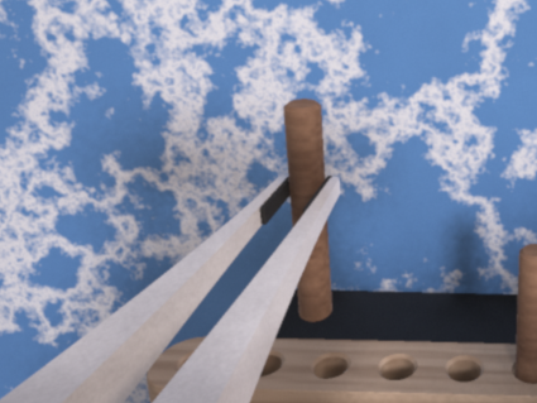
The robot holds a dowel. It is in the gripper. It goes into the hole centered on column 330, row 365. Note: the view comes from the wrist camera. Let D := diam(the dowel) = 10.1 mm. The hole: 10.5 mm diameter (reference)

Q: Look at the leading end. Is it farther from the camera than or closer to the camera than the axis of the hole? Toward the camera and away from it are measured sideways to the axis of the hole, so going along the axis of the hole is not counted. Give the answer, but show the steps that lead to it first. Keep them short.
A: Leading end at (316, 313), hole at (330, 365)
Gap along the axis ≈ 12.2 mm
Pushed straight in, it lands at (318, 346)
Its miss has a component of 20.6 px farther from the camera
Scale that way ≈ 1.97 px/mm
Offset = 20.6 / 1.97 = 10.5 mm
Final answer: Farther

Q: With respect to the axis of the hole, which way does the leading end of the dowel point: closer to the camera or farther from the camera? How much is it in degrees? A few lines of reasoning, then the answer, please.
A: Leading end at (316, 313)
50 mm back along its center line: (306, 172)
If it were straight, that would be at (306, 166)
The difference has a component of 5.4 px closer to the camera
At about 1.11 px/mm, that's 5.4 / 1.11 = 4.9 mm
Its tail end leans asin(4.9 / 50) = 6° that way, so its leading end points farther from the camera
Final answer: Farther, 6°
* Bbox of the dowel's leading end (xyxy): [302, 305, 328, 321]
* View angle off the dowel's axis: 52°
